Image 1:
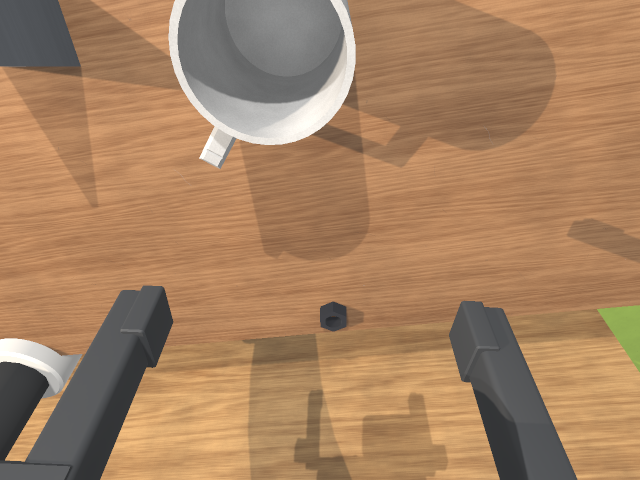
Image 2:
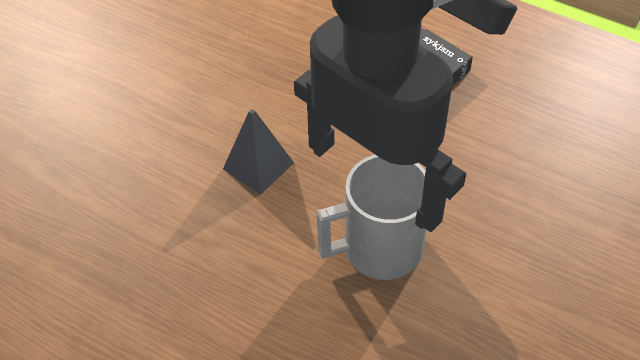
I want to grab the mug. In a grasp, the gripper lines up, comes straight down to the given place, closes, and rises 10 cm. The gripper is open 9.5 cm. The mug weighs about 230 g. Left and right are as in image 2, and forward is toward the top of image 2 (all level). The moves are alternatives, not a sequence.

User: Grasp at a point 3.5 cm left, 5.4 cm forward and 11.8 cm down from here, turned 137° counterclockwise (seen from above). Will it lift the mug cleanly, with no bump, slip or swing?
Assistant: Yes

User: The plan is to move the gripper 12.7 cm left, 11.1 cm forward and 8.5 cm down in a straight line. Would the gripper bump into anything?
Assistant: No.

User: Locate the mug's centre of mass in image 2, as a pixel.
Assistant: (379, 223)

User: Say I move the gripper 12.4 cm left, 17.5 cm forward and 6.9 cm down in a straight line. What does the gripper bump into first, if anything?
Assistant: Nothing

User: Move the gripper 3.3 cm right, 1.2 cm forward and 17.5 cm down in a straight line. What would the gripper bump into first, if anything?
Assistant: The mug

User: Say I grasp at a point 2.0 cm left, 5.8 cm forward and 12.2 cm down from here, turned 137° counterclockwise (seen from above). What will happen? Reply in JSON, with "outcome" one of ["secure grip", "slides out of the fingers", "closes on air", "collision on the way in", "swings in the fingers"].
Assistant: {"outcome": "secure grip"}
